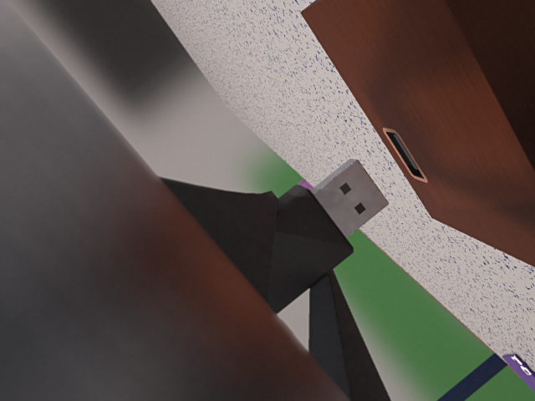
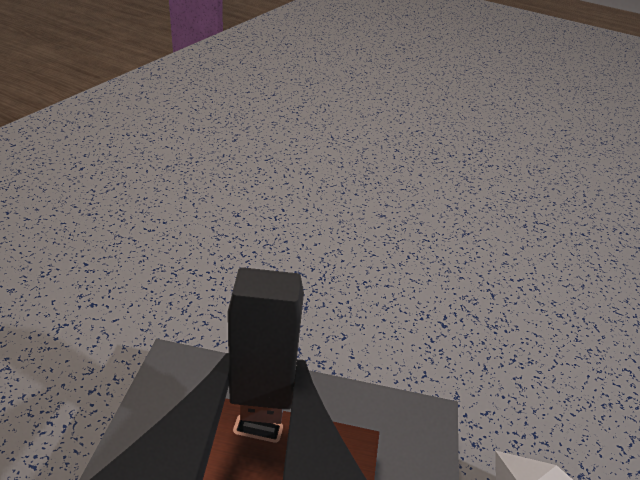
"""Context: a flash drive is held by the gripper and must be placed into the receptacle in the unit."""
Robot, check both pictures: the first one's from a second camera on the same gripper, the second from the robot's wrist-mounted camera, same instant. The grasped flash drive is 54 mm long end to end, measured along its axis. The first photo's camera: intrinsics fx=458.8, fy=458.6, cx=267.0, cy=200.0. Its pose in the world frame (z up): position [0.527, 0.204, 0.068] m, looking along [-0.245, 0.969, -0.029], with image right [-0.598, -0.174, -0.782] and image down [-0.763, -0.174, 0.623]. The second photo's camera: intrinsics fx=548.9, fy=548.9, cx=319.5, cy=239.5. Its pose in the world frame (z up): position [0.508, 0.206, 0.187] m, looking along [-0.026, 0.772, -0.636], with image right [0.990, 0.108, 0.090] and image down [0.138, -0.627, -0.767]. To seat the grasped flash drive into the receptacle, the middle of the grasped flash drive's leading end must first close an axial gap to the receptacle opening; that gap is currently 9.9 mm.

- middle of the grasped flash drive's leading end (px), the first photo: [370, 180]
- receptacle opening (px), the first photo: [405, 155]
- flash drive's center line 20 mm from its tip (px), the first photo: [296, 239]
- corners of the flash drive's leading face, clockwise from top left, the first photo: [350, 157], [357, 158], [390, 203], [381, 201]
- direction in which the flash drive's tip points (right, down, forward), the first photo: [0.78, -0.62, 0.04]
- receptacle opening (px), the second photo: [258, 428]
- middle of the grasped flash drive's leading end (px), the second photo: [261, 415]
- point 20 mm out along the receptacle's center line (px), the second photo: [259, 389]
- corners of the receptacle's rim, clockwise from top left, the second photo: [240, 416], [280, 425], [276, 440], [235, 431]
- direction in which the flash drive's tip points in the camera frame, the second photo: [-0.09, 0.76, 0.64]
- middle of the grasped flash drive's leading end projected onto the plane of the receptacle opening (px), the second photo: [260, 434]
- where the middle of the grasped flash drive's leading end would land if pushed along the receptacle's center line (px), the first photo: [406, 151]

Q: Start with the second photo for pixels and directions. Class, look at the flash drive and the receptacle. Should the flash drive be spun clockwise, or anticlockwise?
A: clockwise

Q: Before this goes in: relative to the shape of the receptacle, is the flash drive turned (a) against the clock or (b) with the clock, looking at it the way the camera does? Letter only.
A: a

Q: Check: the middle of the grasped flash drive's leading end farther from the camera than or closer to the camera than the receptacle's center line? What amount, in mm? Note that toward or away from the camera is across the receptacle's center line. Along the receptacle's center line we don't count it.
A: closer, 2.0 mm
